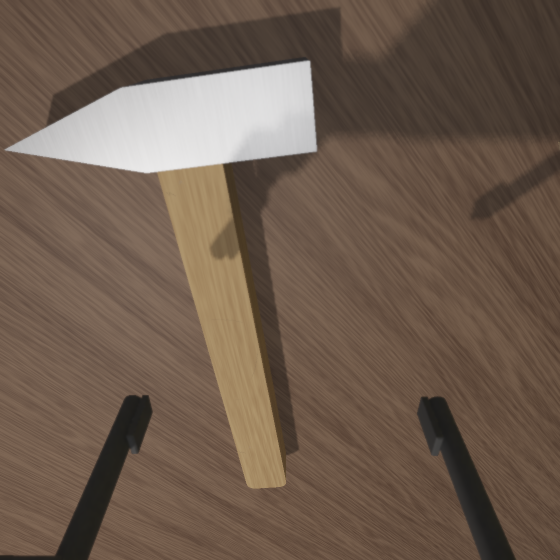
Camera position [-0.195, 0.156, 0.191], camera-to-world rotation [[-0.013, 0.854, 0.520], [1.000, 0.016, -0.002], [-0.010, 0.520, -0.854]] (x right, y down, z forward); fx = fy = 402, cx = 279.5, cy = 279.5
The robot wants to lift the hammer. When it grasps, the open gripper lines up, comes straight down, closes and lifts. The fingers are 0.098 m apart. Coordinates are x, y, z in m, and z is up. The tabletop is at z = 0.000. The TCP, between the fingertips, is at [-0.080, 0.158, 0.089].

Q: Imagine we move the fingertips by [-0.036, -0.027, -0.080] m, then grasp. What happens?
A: It swings in the fingers, since they grip too far from its center of mass.

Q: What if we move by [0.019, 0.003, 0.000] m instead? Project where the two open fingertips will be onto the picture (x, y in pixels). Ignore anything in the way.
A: [167, 436] and [417, 438]

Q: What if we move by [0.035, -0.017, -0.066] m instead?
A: [164, 352] and [341, 353]

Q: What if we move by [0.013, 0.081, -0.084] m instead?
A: [340, 305] and [516, 305]

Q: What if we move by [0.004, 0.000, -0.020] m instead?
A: [166, 373] and [403, 374]
